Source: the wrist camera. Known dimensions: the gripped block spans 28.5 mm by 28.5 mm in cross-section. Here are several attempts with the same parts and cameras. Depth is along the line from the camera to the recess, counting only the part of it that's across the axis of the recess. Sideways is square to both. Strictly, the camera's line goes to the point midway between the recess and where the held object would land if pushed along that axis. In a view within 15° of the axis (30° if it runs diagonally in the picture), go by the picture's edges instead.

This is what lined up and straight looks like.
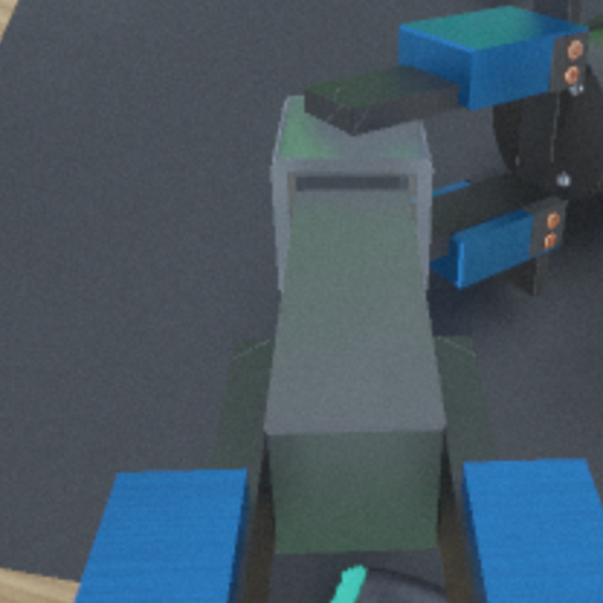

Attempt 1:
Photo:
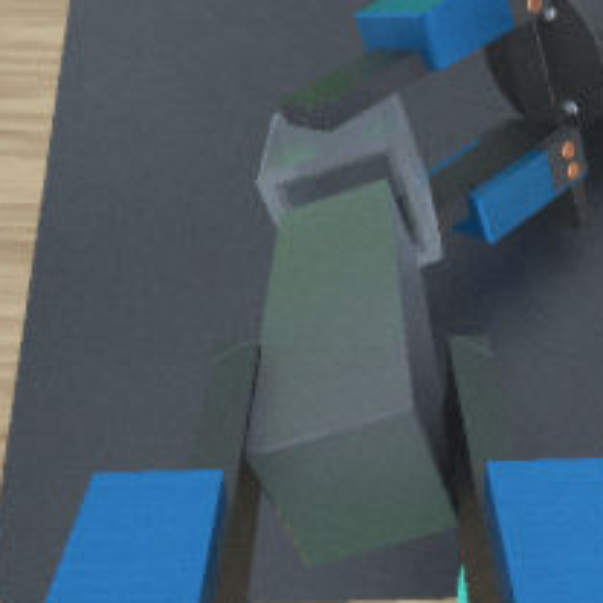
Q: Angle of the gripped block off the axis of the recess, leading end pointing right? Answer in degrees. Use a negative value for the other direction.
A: 0

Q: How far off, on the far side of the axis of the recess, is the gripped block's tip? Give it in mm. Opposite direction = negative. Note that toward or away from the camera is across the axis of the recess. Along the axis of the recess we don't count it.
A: -0.2

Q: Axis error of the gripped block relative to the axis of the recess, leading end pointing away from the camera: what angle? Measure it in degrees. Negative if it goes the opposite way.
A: 0

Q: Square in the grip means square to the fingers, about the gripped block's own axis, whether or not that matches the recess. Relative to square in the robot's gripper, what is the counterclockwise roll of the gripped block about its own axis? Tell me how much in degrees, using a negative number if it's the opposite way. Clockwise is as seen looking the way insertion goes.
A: 19

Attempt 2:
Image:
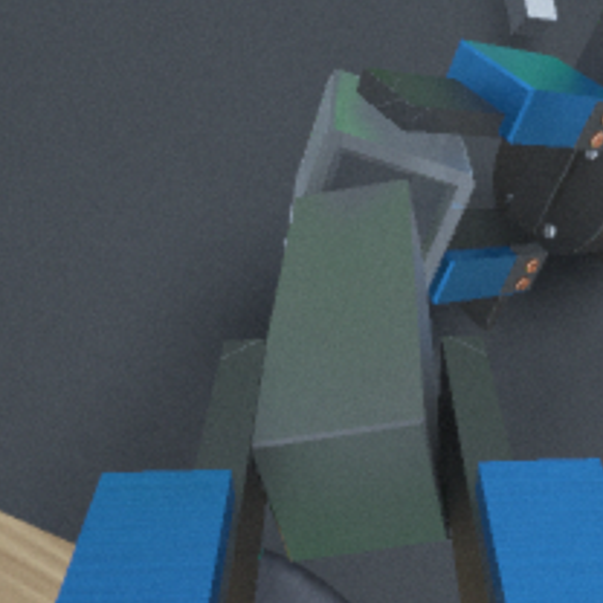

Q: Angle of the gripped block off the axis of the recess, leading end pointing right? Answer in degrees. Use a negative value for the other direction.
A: 1

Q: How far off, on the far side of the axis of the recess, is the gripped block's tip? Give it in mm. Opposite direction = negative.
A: 1.2

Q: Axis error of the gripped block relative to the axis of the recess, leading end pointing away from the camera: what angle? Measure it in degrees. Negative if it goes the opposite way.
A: -1

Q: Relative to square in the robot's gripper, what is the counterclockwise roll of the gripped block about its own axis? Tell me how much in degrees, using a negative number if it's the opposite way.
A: 11

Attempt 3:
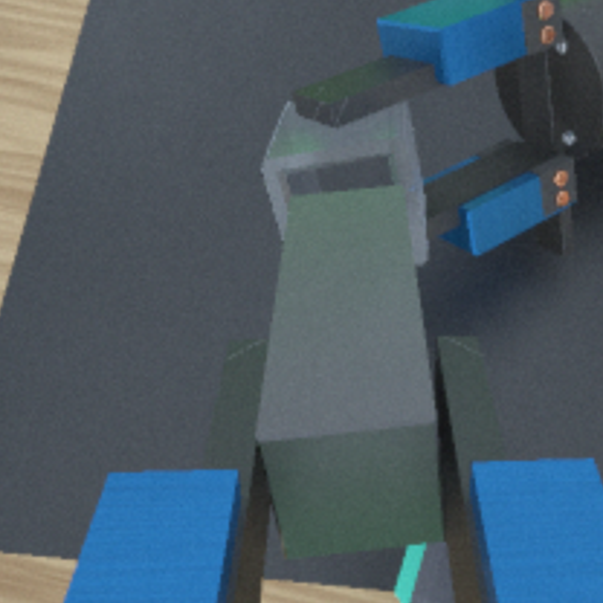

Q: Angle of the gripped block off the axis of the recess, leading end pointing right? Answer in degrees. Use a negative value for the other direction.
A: -3

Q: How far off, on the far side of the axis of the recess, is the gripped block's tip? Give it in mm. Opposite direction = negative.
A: -4.4

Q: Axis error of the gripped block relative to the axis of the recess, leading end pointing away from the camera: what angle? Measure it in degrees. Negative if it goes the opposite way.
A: 0

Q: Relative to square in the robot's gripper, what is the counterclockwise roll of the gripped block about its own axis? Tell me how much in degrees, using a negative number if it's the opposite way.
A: 6

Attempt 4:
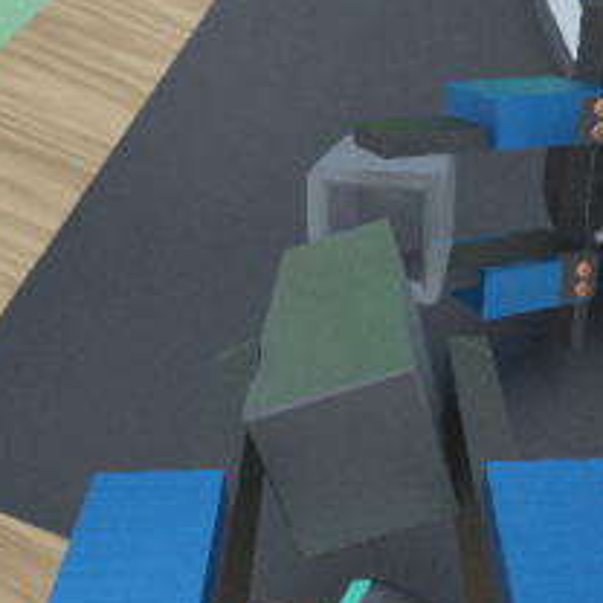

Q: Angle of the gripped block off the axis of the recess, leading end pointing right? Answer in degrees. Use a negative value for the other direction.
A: -10

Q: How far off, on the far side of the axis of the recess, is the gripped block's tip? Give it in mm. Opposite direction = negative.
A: 1.9

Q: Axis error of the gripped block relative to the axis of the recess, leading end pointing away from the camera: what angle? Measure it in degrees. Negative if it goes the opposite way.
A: 7

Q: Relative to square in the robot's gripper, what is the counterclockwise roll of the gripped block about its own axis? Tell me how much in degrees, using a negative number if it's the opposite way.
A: 18
